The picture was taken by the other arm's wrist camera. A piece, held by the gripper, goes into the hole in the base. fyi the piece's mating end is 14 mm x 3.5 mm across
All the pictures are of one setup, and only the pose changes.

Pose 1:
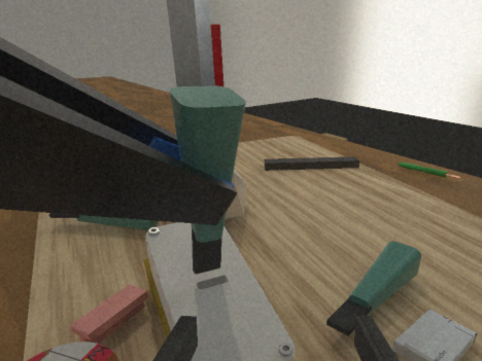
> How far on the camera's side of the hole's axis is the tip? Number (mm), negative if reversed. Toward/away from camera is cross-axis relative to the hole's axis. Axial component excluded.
-3.6
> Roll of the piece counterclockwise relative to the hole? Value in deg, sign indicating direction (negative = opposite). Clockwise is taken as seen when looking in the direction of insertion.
1
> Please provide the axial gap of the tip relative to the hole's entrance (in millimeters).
5.9

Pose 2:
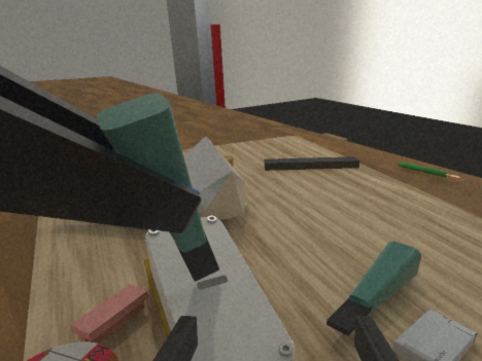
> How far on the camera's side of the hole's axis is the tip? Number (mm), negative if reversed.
-1.4
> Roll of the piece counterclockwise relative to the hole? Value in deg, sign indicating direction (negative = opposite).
0
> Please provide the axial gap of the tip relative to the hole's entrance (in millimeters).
4.9

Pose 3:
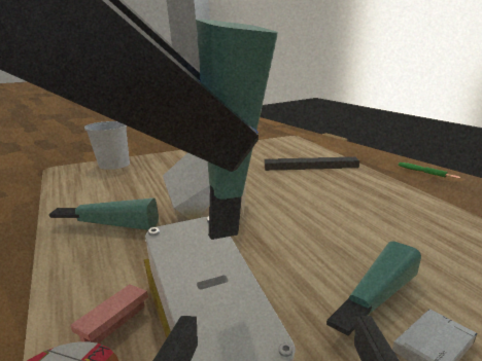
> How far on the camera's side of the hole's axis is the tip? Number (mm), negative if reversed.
-2.0
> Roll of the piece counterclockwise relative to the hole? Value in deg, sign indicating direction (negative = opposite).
2
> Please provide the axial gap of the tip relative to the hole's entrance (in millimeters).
29.4

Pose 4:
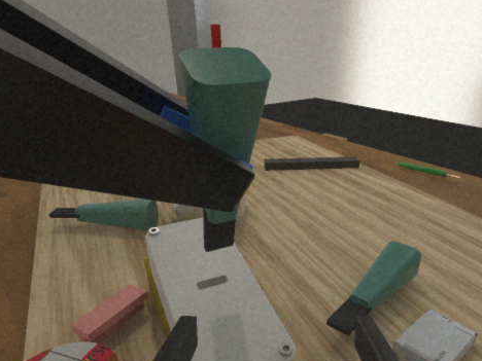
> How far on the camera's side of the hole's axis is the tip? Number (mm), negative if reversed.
-1.5
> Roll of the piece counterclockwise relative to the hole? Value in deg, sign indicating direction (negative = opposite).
0
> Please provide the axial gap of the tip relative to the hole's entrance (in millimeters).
23.2

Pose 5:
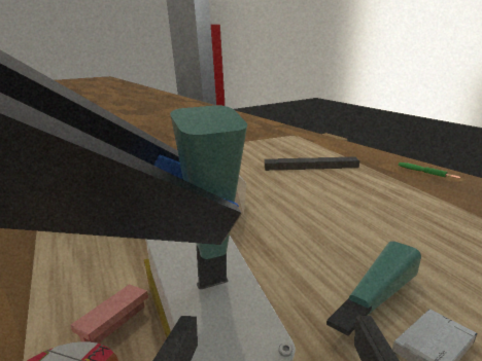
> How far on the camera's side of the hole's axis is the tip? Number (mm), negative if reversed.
0.0
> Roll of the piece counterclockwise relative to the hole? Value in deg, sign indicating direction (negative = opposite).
0
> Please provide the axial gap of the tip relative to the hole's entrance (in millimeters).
0.2

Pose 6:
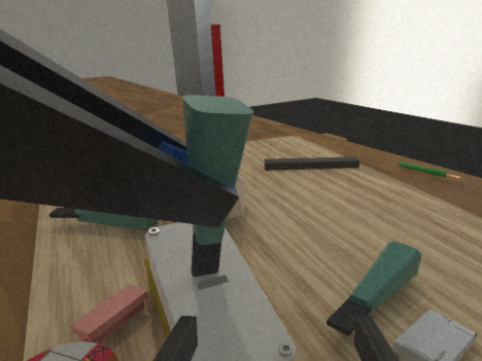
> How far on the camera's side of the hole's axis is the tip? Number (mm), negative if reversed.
-5.8
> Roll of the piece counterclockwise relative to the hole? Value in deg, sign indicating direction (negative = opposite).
-1
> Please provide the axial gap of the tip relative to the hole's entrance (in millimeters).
1.0

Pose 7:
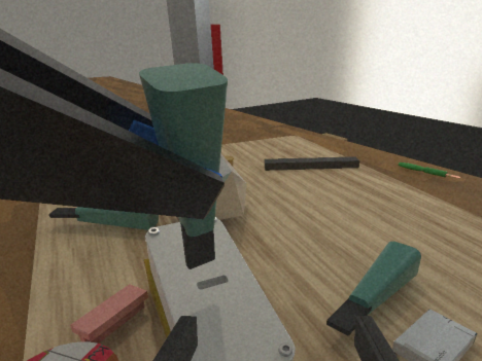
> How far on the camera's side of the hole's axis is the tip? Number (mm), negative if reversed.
1.4
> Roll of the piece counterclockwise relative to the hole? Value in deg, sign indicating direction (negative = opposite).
8
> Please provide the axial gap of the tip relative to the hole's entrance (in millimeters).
15.7

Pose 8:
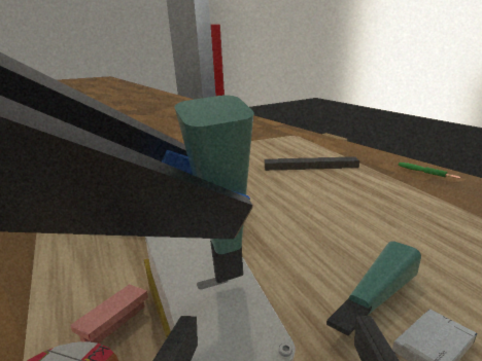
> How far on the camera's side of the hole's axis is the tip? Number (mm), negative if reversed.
1.5
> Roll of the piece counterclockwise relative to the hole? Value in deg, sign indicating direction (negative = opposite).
-1
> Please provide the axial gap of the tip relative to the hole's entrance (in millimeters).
5.0
